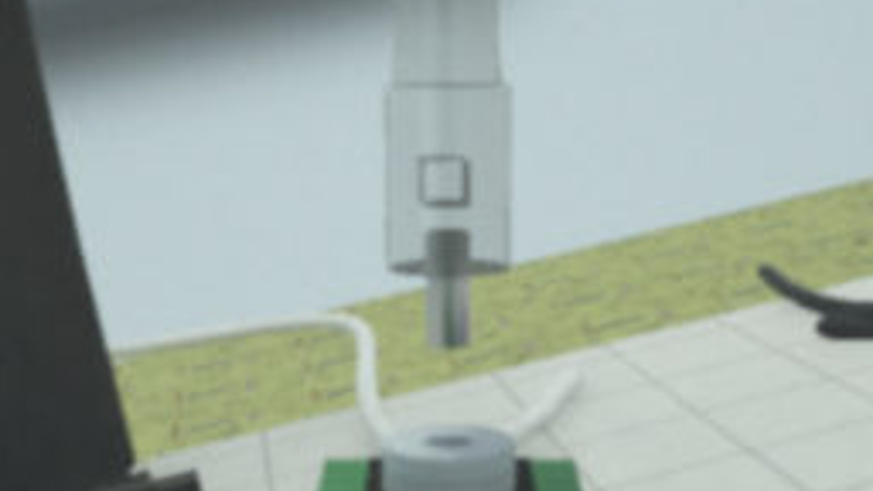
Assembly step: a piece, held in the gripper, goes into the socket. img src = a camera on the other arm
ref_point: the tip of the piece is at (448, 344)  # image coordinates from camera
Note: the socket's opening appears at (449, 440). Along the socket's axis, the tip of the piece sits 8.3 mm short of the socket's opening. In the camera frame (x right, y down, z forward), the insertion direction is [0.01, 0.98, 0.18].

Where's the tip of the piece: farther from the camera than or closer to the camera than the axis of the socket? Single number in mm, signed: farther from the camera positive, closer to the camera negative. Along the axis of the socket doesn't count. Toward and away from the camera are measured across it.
0
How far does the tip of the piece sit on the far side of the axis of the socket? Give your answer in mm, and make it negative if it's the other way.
0
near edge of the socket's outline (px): (449, 447)
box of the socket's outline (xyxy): [424, 434, 473, 447]
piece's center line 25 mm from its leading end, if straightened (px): (447, 36)
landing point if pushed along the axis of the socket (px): (449, 441)
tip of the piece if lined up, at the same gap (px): (448, 344)
